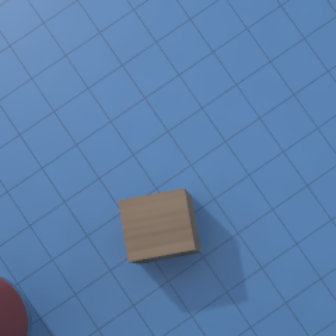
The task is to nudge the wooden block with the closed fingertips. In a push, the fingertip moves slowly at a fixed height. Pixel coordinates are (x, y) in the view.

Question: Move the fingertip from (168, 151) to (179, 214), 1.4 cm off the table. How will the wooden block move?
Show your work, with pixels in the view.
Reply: In the view, it goes mostly down.
The center of mass is at (161, 227).
The push's line passes right of the center of mass.
Pushing down, right of the center of mass, turns it clockwise.
Answer: It slides, and turns clockwise by about 25° (seen from above).
